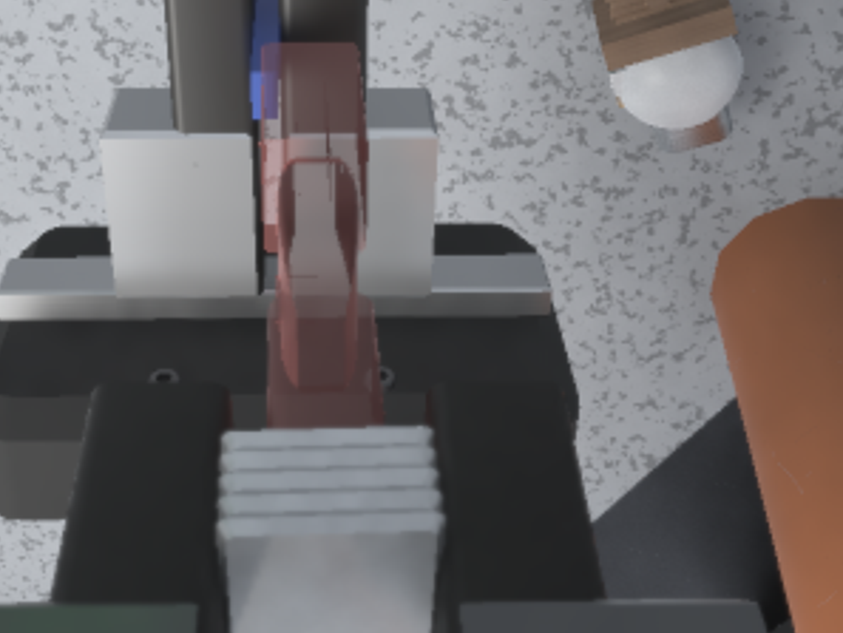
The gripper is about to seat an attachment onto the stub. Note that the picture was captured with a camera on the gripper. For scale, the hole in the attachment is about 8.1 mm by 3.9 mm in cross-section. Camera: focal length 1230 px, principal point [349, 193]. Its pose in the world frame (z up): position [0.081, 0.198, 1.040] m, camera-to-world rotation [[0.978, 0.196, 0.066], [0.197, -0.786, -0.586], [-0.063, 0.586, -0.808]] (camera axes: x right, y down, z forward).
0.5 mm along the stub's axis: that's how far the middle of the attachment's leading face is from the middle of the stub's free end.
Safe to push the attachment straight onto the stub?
No. Move the attachment 6.4 mm left. Then push it straight on.
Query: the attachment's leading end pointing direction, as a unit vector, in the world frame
[-0.10, -0.04, -0.99]
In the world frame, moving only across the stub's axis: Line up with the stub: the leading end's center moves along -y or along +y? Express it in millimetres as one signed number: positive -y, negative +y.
1.4
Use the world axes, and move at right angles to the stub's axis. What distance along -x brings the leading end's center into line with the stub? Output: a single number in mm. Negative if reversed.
6.3
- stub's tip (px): [264, 95]
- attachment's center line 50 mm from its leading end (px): [320, 335]
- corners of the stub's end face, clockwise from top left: [250, 71], [276, 71], [277, 118], [252, 118]
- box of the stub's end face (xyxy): [250, 71, 277, 118]
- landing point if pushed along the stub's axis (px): [310, 94]
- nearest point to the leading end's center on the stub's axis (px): [264, 97]
